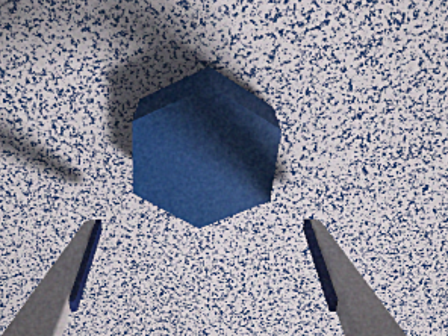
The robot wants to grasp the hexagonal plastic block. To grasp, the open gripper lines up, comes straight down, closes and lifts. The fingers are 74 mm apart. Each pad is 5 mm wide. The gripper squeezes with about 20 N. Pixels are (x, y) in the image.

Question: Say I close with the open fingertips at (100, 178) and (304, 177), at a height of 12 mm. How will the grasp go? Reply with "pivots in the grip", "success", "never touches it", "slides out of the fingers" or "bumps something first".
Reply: success
